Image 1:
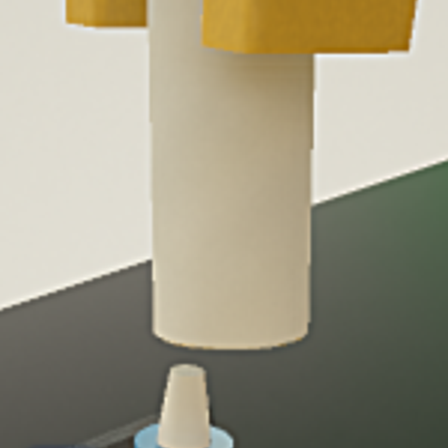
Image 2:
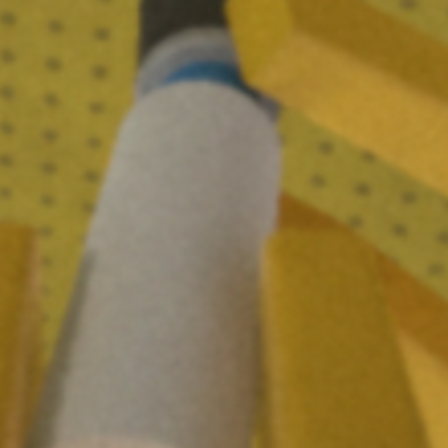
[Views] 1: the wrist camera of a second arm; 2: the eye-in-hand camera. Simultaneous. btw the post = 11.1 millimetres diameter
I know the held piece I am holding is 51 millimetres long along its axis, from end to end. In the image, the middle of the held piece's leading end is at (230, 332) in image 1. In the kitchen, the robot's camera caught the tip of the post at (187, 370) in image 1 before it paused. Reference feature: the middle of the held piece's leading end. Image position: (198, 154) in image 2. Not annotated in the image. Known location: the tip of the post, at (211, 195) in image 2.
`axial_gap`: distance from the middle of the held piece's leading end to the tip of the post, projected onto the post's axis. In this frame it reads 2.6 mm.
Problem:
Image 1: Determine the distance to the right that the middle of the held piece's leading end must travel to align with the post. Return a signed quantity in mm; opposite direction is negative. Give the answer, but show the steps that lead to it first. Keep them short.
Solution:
Leading end at (230, 332), post at (187, 370)
Gap along the axis ≈ 2.6 mm
Pushed straight on, it lands at (229, 357)
Its miss has a component of 41.3 px to the right
Scale that way ≈ 10.02 px/mm
Offset = 41.3 / 10.02 = 4.1 mm
Answer: -4.1
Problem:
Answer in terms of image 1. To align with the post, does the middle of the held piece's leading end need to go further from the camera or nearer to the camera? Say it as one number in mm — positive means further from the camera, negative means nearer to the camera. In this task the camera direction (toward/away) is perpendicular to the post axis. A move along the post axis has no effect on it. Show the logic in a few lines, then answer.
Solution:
Image 1: leading end at (230, 332), post at (187, 370)
Image 2: leading end at (198, 154), post at (211, 195)
Let g be the gap along the axis, d the offset away from image 1's camera, and s the offset to the right in image 1
s ≈ 4.1 mm
In image 1 it looks 4.0 mm out along the axis: 0.94 g + 0.34 d - 0.01 s = 4.0
In image 2 it looks -1.0 mm across the axis (right is positive): -0.78 d + 0.63 s = -1.0
Solving: g = 2.6 mm, d = 4.6 mm
Answer: -4.6
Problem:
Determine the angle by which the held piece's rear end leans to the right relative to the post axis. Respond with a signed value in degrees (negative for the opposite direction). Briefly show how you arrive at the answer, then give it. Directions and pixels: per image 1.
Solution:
Leading end at (230, 332)
20 mm back along its center line: (231, 126)
If it were straight, that would be at (243, 128)
The difference has a component of 11.6 px to the left
At about 10.61 px/mm, that's 11.6 / 10.61 = 1.1 mm
Its rear end leans asin(1.1 / 20) = 3° that way, so its leading end points to the right
Answer: -3
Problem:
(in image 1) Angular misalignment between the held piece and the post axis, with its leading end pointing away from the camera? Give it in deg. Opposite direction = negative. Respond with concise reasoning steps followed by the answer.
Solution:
If it were straight, the held piece would be seen about 72° from end-on
It's seen about 77° from end-on
Its rear end leans 77 - 72 = 5° further from the camera, so its leading end points nearer to the camera
Answer: -5
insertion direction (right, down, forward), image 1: [-0.05, 0.91, 0.41]
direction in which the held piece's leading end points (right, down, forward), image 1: [0.01, 0.95, 0.32]
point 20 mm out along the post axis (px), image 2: (215, 314)
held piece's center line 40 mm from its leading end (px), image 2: (145, 420)
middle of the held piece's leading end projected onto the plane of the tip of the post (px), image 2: (198, 140)
